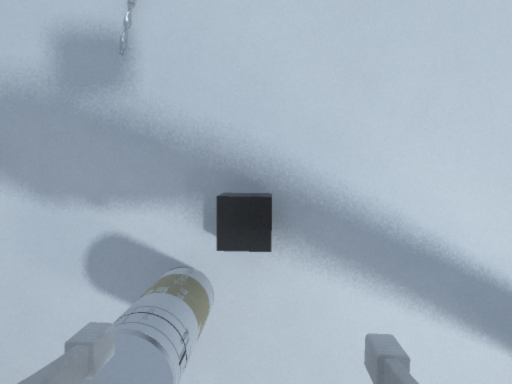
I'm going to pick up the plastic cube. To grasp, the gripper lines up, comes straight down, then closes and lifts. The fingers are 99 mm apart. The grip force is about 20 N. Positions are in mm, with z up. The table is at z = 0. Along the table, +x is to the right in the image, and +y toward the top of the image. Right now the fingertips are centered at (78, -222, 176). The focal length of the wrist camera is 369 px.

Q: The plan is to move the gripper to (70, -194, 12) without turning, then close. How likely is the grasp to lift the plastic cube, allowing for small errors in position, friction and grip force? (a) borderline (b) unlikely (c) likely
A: c

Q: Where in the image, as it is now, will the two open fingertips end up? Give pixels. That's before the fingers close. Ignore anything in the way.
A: (188, 217) and (306, 220)
